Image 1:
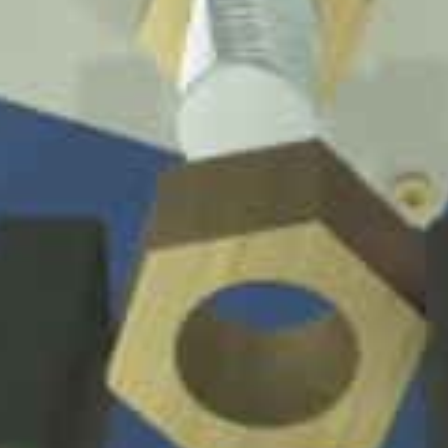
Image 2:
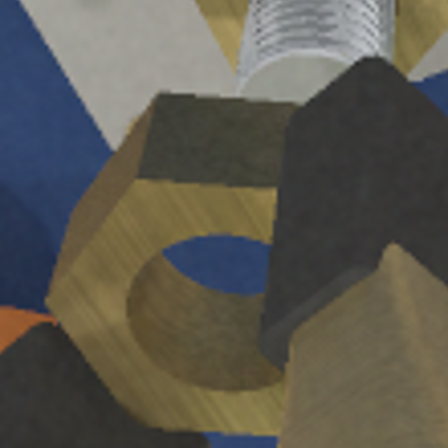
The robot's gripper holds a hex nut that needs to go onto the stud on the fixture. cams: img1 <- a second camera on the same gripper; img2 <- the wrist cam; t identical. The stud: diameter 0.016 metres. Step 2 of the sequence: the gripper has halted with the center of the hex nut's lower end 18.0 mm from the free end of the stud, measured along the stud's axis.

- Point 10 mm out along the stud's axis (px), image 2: (303, 175)
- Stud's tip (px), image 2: (309, 119)
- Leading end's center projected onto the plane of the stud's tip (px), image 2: (258, 114)
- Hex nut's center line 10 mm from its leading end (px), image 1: (268, 328)
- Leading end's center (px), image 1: (271, 260)
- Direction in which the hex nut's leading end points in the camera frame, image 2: [-0.01, -0.56, 0.83]
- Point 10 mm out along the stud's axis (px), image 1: (240, 181)
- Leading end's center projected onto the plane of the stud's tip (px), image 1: (276, 158)
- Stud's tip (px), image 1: (245, 128)
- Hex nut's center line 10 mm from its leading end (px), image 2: (231, 289)
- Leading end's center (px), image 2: (241, 221)
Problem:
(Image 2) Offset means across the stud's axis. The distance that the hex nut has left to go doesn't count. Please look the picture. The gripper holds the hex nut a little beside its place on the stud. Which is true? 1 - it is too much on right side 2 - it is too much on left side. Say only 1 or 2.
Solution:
2
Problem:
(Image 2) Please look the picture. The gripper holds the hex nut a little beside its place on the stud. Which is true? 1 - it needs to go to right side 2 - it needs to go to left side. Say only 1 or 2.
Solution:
1
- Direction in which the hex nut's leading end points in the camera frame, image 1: [0.00, -0.38, 0.92]
